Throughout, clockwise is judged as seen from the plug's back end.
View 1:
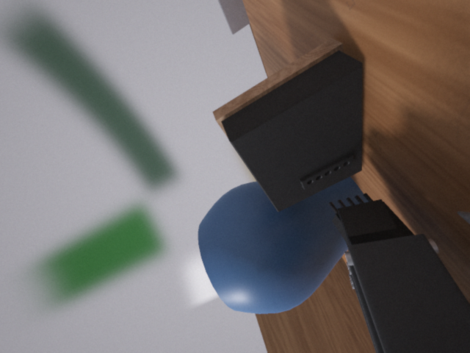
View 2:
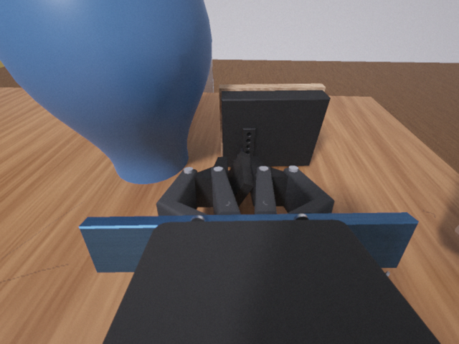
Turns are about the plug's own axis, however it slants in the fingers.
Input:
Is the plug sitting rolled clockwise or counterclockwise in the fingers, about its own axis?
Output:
Clockwise
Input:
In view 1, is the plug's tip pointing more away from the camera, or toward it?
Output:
Away
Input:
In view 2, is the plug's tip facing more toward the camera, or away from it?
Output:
Away
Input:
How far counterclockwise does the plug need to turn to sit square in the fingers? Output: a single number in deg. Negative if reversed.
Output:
25
